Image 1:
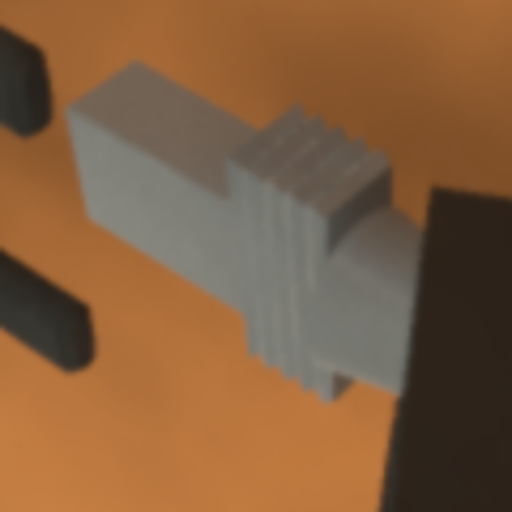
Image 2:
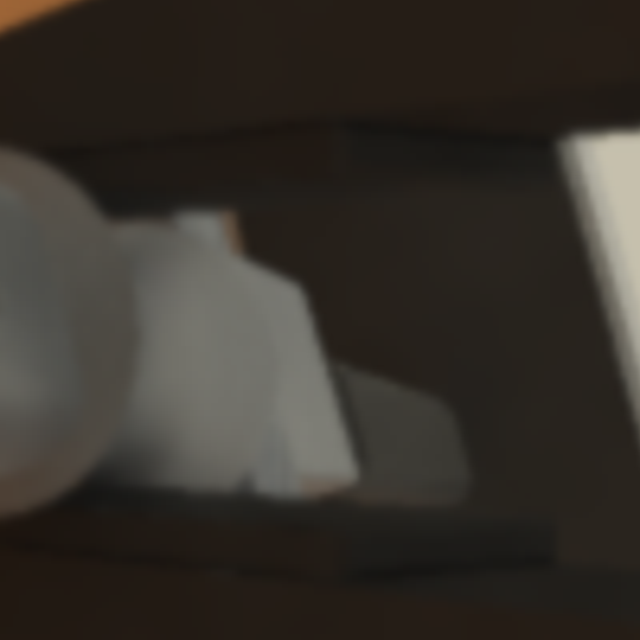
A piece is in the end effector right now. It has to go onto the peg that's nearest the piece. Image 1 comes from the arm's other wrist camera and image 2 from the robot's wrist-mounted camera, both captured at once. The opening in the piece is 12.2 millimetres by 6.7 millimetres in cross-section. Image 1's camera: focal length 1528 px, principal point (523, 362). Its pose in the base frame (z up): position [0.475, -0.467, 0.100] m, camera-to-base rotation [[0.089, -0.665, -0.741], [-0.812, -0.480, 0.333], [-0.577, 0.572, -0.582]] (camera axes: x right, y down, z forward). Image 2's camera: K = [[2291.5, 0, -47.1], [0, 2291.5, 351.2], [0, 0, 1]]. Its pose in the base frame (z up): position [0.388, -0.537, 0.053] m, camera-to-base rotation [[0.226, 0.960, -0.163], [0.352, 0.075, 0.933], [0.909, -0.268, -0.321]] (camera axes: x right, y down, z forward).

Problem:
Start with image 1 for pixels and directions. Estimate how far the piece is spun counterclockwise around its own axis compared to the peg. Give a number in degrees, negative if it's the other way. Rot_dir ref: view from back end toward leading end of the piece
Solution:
2
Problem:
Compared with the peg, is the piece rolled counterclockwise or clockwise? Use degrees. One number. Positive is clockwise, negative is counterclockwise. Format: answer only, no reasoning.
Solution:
-2
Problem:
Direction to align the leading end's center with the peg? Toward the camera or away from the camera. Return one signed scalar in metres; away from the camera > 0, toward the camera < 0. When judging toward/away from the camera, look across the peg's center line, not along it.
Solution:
-0.003
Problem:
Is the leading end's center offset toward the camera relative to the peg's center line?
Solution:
no
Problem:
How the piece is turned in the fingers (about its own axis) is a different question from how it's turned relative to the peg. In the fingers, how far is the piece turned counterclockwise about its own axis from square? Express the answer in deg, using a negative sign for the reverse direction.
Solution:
18
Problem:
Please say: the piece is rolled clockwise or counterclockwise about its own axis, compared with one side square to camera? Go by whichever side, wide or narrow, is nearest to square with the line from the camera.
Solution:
clockwise
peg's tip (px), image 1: (39, 98)
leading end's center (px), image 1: (111, 139)
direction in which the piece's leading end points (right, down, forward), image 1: [-0.81, -0.48, 0.33]
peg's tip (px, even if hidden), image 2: (317, 427)
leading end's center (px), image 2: (265, 401)
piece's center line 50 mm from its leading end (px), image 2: (60, 351)
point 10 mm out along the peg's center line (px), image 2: (290, 421)
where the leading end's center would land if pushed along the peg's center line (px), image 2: (289, 407)
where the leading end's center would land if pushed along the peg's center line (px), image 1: (54, 105)
